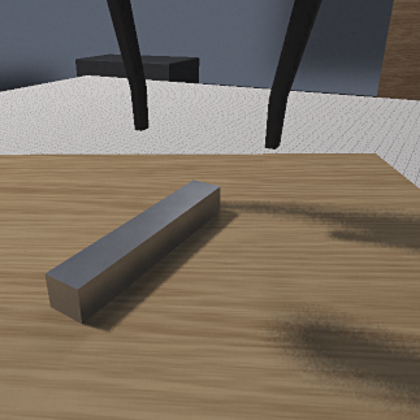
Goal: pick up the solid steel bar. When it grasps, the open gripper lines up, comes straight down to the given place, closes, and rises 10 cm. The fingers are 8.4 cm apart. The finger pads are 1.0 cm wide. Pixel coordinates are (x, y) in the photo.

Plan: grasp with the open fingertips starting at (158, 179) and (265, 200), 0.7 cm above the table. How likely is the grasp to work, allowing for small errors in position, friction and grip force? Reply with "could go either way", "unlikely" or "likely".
unlikely
